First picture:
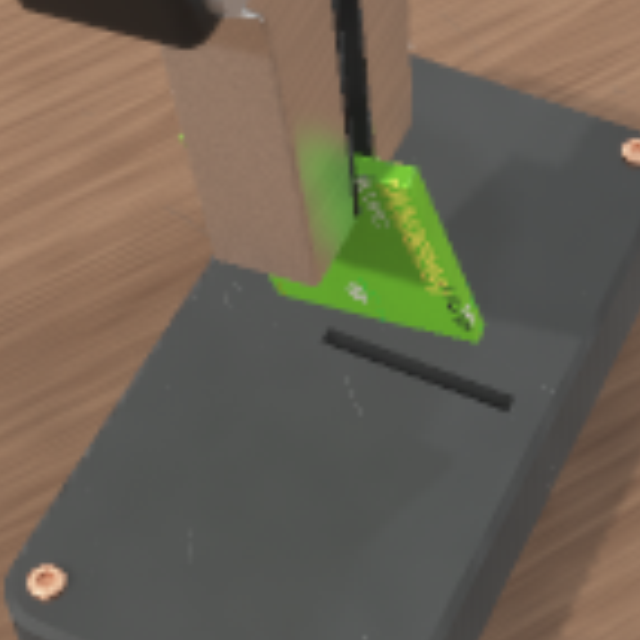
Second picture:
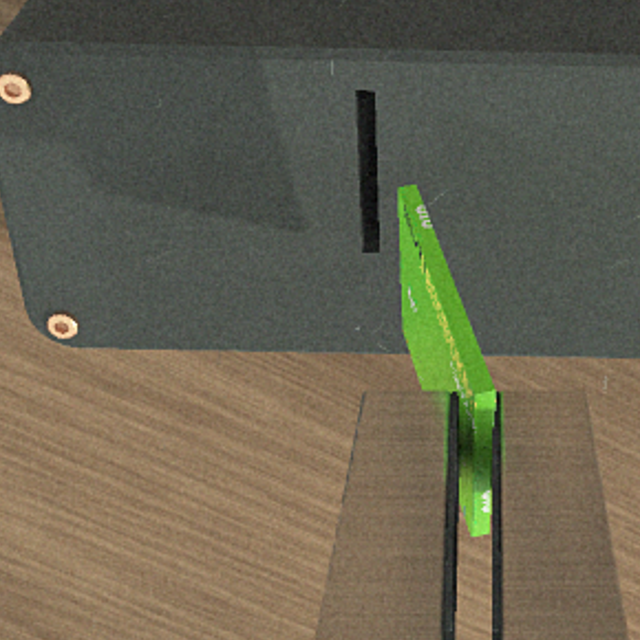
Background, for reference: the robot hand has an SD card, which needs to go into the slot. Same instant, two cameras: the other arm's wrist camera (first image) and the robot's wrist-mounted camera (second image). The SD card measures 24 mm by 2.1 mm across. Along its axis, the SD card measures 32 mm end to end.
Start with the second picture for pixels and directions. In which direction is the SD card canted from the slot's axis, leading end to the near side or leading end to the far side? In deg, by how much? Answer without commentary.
8° to the near side
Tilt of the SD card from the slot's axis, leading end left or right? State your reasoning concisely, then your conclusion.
Leading end at (408, 260)
30 mm back along its center line: (477, 454)
If it were straight, that would be at (392, 428)
The difference has a component of 90.0 px right
At about 9.81 px/mm, that's 90.0 / 9.81 = 9.2 mm
Its back end leans asin(9.2 / 30) = 18° that way, so its leading end points left
So: Left
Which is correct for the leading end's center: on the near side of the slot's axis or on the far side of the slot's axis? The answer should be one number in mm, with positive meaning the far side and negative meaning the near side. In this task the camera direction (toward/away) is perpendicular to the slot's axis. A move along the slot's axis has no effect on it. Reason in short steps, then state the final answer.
The second picture: leading end at (408, 260), slot at (368, 175)
The first picture: leading end at (381, 310), slot at (416, 369)
Let g be the gap along the axis, d the offset away from the second picture's camera, and s the offset to the right in the second picture
s ≈ 6.3 mm
In the second picture it looks 9.4 mm out along the axis: 0.51 g + 0.86 d - 0.03 s = 9.4
In the first picture it looks -4.3 mm across the axis (right is positive): -0.88 d - 0.48 s = -4.3
Solving: g = 16.4 mm, d = 1.4 mm
So: +1.4
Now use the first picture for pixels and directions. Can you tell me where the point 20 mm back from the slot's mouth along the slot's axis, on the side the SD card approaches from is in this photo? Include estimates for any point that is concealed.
(423, 255)
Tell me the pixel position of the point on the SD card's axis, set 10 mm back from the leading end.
(357, 266)
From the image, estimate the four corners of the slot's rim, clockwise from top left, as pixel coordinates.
(328, 327), (515, 397), (507, 412), (320, 341)
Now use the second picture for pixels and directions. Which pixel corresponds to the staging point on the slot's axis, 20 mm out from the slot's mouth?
(354, 261)
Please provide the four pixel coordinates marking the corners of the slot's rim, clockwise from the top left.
(355, 90), (375, 90), (380, 253), (362, 253)
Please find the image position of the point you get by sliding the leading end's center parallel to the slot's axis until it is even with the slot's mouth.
(415, 191)
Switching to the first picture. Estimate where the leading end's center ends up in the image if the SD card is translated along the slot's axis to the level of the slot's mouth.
(378, 400)
